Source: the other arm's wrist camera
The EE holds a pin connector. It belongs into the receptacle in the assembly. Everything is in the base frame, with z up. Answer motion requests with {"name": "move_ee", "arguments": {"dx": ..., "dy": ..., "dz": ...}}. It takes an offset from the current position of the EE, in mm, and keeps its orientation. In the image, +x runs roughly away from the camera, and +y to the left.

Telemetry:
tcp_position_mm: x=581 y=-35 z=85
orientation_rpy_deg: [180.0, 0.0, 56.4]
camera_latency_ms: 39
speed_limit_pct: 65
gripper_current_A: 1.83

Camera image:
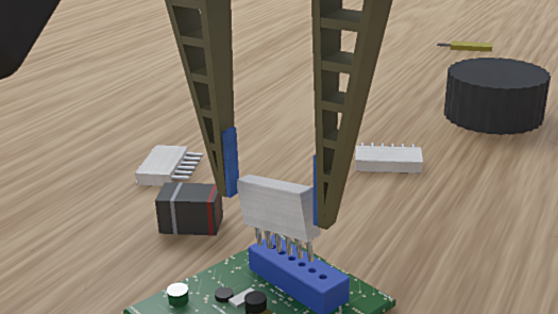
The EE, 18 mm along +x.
{"name": "move_ee", "arguments": {"dx": 18, "dy": 0, "dz": 0}}
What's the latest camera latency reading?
39 ms
